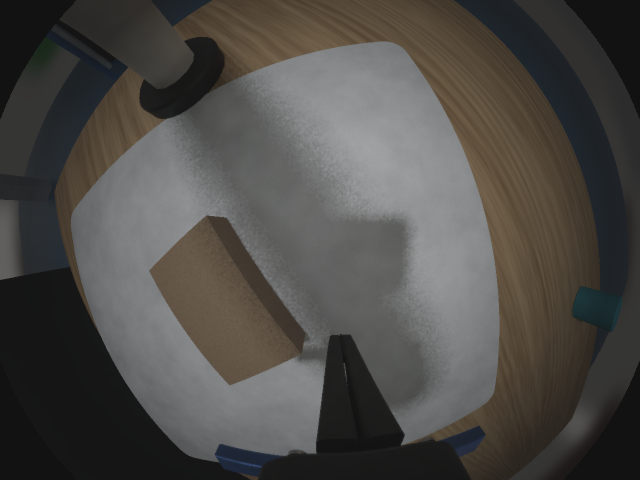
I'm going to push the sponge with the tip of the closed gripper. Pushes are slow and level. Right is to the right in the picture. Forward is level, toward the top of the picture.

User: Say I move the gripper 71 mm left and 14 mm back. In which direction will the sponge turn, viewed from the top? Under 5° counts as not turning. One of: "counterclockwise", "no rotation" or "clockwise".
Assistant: clockwise
